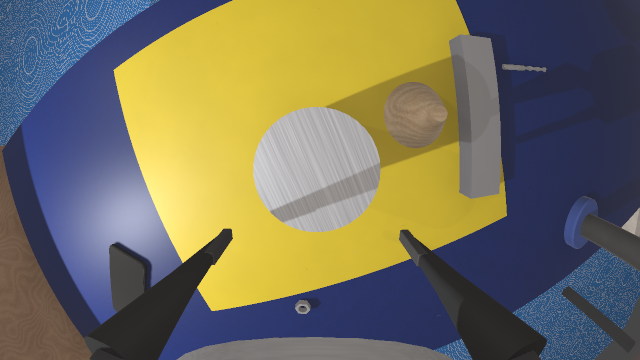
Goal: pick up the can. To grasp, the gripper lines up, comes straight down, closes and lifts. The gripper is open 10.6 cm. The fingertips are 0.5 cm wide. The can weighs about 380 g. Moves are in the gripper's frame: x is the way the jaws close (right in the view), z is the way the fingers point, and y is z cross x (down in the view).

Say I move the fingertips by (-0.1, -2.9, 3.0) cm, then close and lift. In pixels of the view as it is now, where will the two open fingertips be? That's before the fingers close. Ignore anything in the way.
(241, 179) and (389, 180)

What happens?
It's held firmly, and lifts cleanly.

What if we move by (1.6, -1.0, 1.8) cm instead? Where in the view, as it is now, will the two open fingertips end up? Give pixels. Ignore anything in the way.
(261, 210) and (414, 210)

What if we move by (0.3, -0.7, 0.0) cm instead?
(236, 223) and (405, 224)
